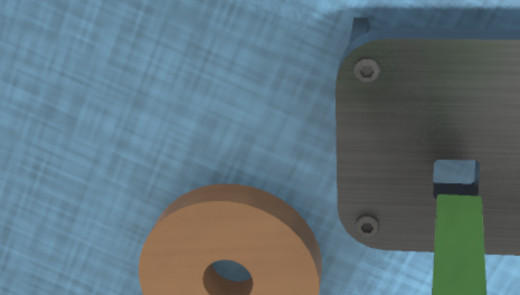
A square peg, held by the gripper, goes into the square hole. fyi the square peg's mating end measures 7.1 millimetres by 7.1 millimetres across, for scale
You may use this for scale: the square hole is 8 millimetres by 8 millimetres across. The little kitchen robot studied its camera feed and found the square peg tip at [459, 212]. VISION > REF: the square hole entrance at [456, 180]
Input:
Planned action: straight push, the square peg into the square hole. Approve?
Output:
No. Tilt the square peg's back end 6 degrees right, pivoting on its tip. Turn it 2 degrees clockwise, as seen from its back end. Then push it straight in.
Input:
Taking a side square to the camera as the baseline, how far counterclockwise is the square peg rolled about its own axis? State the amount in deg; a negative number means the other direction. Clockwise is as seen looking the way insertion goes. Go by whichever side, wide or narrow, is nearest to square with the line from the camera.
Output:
0
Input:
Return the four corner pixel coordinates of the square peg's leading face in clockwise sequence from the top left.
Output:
[440, 195], [478, 197], [478, 229], [440, 227]
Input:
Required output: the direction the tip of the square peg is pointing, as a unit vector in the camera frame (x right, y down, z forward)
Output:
[0.19, -0.32, 0.93]
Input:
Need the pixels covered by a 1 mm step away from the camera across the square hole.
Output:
5.0
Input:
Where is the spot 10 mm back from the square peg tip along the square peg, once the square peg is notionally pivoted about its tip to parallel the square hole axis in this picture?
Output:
[465, 249]
